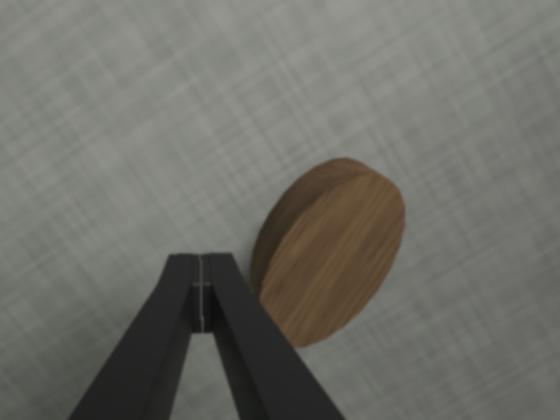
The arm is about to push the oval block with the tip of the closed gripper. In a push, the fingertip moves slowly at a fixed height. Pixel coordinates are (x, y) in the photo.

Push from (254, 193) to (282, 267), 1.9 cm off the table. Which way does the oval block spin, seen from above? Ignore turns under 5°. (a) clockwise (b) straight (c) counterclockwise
c
